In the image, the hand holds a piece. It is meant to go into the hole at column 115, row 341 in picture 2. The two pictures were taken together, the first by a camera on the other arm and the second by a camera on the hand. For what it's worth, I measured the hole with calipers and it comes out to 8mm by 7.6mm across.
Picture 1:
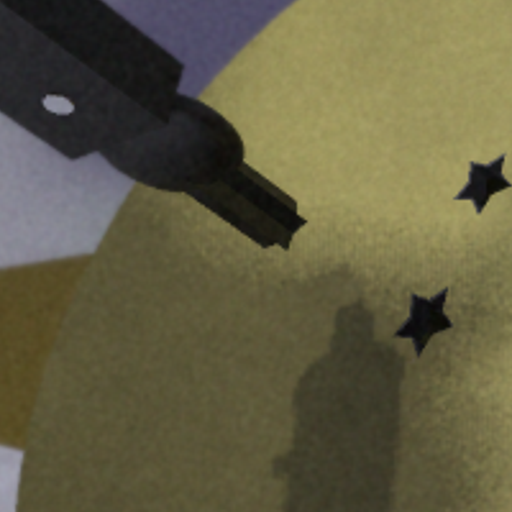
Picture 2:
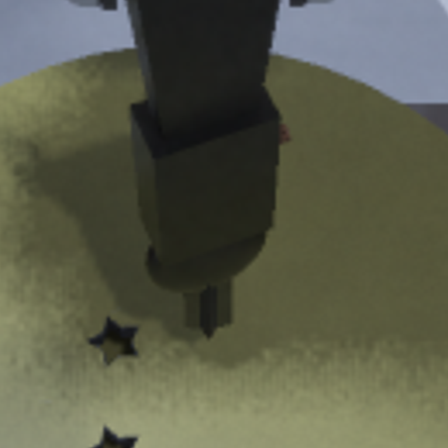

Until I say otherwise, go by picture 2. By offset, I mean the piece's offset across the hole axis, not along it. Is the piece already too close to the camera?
Yes
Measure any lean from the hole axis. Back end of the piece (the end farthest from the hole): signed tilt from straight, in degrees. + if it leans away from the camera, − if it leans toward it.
2°
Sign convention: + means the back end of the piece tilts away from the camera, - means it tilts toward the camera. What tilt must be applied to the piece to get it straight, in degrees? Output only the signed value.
-2
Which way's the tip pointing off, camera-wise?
Toward the camera.
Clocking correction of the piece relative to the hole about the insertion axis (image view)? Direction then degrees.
CW 21 deg
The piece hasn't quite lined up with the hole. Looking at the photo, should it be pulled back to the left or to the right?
It should be pulled back to the left.
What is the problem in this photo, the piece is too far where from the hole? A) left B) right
B
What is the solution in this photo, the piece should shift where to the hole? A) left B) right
A
